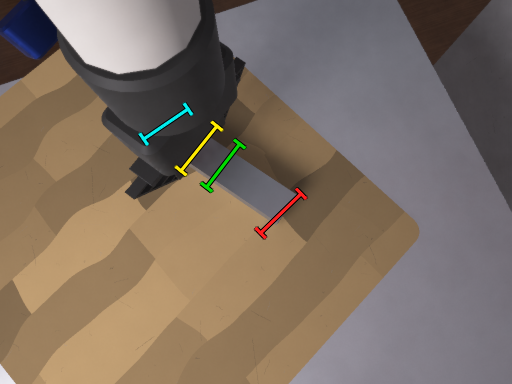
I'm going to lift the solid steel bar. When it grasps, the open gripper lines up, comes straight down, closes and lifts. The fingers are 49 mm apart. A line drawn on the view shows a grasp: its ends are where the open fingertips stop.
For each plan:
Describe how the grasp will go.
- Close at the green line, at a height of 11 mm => It's held firmly, and lifts cleanly.
